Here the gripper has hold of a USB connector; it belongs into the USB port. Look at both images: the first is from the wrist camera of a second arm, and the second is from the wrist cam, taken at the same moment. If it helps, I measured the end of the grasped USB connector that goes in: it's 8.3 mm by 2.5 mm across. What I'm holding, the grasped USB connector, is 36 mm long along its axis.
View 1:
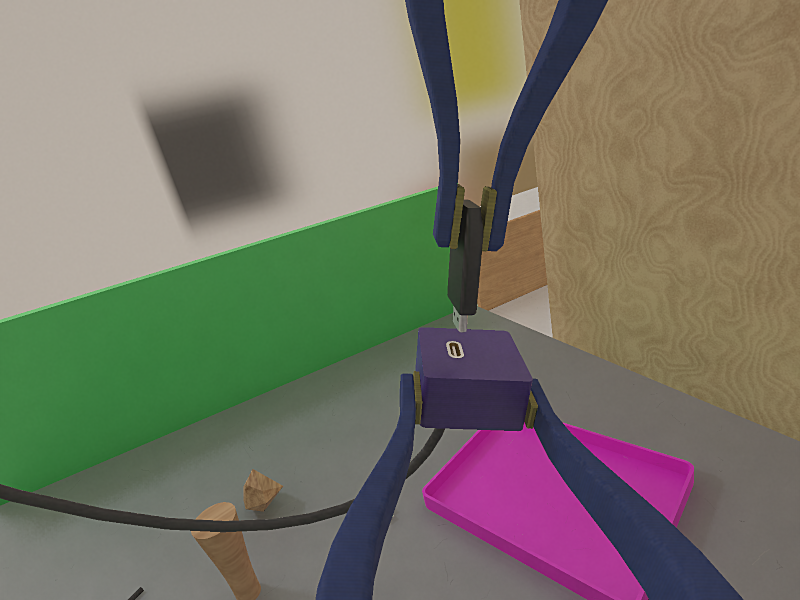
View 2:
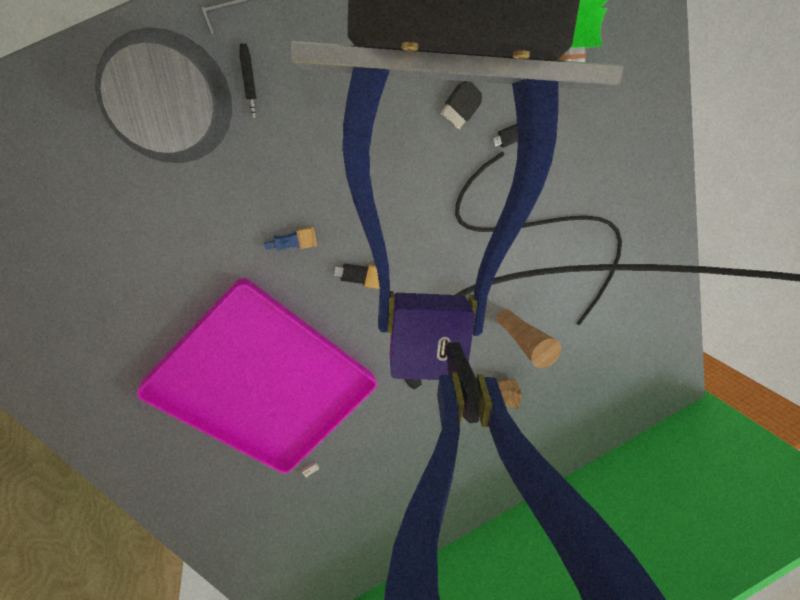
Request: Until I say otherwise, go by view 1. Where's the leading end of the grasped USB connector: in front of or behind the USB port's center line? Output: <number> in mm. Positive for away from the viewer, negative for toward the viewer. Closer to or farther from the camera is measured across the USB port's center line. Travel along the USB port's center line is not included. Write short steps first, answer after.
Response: View 1: tip at [459, 326], USB port at [454, 349]
View 2: tip at [450, 350], USB port at [443, 348]
Let g be the gap along the axis, d the offset away from view 1's camera, and s the offset to the right in view 1
s ≈ 0.6 mm
In view 1 it looks 6.9 mm out along the axis: 0.87 g + 0.49 d = 6.9
In view 2 it looks 2.0 mm across the axis (right is positive): -0.51 d - 0.86 s = 2.0
Solving: g = 10.7 mm, d = -4.9 mm
Answer: -4.9

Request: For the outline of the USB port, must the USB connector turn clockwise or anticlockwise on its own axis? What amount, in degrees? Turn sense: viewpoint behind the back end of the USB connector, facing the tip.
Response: 8 deg clockwise

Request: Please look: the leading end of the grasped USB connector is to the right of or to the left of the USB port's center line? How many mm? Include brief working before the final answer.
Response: Tip at [459, 326], USB port at [454, 349]
Gap along the axis ≈ 10.7 mm
Pushed straight in, it lands at [455, 357]
Its miss has a component of 1.9 px to the right
Scale that way ≈ 3.25 px/mm
Offset = 1.9 / 3.25 = 0.6 mm
Answer: 0.6 mm right

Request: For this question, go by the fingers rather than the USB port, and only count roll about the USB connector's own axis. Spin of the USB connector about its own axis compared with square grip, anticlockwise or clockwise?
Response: Anticlockwise

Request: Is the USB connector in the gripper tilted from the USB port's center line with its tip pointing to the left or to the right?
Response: Right

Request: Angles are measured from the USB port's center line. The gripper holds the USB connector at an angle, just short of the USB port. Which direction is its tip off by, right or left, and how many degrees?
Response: Right, 2 degrees
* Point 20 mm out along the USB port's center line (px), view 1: [461, 291]
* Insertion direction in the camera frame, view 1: [-0.05, 0.92, 0.40]
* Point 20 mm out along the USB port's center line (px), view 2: [451, 375]
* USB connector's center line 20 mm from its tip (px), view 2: [461, 379]
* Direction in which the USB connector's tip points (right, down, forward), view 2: [-0.07, -0.37, 0.93]
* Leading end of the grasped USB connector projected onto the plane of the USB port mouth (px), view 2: [445, 337]

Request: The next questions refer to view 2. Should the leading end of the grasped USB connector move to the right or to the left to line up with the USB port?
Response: Left
